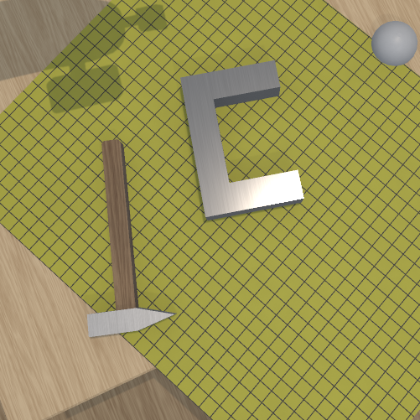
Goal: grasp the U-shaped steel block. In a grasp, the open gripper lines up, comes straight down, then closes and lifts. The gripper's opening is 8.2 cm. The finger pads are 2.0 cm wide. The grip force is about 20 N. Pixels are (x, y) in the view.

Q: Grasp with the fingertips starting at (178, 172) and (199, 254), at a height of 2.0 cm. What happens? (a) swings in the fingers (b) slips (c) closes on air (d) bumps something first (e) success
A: c
